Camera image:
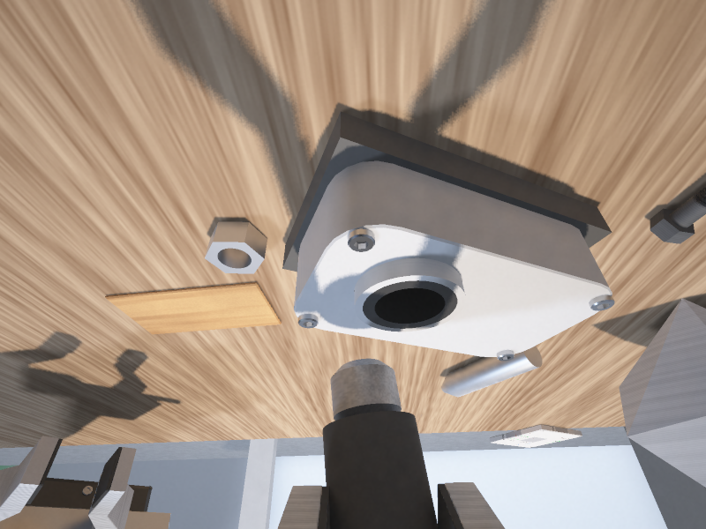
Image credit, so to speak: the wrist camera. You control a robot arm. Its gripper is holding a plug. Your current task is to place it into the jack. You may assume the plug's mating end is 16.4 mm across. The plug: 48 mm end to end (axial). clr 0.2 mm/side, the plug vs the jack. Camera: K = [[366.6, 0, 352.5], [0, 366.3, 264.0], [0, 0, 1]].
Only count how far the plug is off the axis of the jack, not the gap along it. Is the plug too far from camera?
Yes

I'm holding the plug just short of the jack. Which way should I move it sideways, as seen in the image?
Right.

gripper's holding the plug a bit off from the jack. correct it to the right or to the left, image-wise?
to the right

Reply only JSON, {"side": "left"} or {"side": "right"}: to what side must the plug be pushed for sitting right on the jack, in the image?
{"side": "right"}

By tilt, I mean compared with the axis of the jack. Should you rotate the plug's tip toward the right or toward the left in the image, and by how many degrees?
Toward the right, 6°

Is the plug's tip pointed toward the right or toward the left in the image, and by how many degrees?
Toward the left, 6°
